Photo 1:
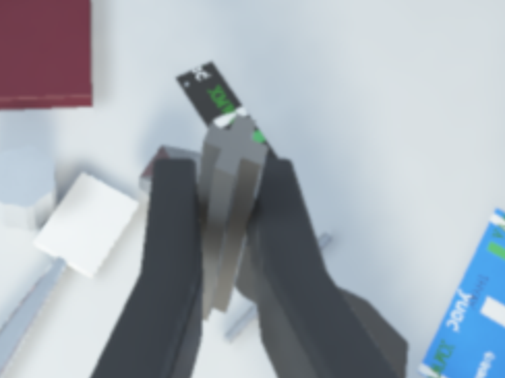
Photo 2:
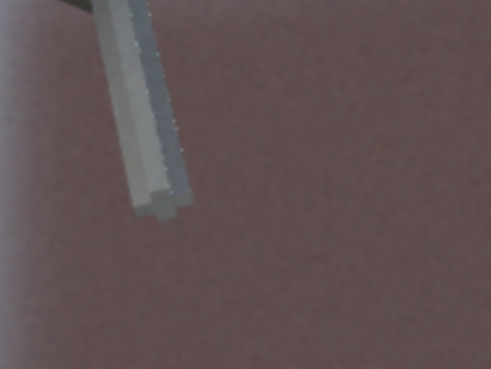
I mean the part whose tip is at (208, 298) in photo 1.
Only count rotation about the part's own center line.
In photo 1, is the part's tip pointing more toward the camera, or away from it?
away
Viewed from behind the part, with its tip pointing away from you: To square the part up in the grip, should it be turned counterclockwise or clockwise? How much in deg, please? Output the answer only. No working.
23.3° counterclockwise
